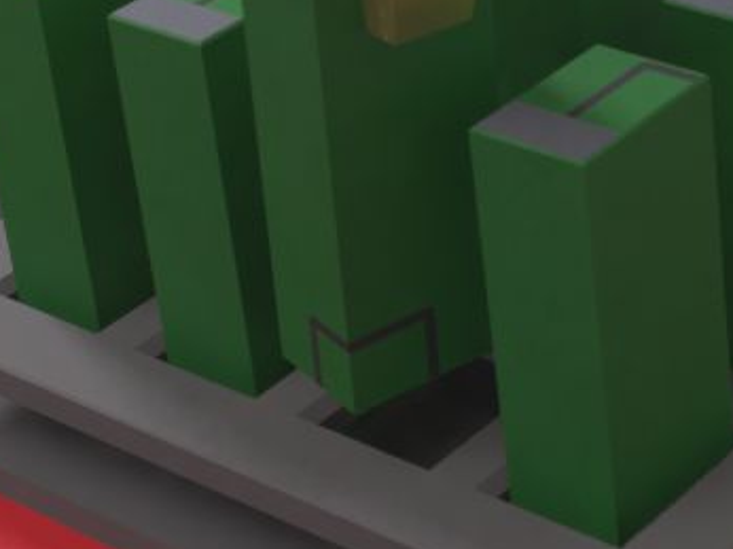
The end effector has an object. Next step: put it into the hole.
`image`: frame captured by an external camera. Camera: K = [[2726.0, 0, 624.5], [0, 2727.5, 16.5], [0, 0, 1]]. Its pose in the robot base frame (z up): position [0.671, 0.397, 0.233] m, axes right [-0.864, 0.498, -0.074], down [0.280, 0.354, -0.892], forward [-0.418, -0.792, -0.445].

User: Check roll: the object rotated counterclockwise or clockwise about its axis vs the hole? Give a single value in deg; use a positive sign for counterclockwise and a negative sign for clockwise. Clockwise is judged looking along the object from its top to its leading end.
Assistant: -15
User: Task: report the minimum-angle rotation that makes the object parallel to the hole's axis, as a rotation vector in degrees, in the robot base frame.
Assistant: [2, 1, 0]
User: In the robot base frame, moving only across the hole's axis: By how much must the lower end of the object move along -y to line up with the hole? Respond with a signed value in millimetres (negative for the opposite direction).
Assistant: 2.2
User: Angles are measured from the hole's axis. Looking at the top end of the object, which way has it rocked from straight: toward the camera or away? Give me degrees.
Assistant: Toward the camera, 2°
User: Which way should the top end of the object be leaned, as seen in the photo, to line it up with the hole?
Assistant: Left
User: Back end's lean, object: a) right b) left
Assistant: a
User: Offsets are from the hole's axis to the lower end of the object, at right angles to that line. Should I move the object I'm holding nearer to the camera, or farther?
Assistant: I should move it farther.
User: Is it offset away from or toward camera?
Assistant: Toward
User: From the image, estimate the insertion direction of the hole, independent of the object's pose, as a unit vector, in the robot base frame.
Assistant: [0.00, 0.00, -1.00]
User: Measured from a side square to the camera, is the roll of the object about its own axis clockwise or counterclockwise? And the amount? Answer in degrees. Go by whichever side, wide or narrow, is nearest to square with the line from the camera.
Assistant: counterclockwise, 31°
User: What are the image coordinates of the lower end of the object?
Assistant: (399, 350)
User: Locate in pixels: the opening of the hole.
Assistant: (438, 383)
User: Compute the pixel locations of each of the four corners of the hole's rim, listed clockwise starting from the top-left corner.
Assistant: (315, 412), (448, 315), (559, 355), (427, 458)
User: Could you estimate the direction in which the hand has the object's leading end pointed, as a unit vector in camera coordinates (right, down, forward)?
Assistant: [0.04, 0.88, 0.47]
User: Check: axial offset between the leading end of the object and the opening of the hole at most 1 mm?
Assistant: no
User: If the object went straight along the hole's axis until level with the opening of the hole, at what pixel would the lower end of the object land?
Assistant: (406, 408)
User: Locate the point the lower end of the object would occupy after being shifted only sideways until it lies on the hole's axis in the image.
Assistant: (431, 326)
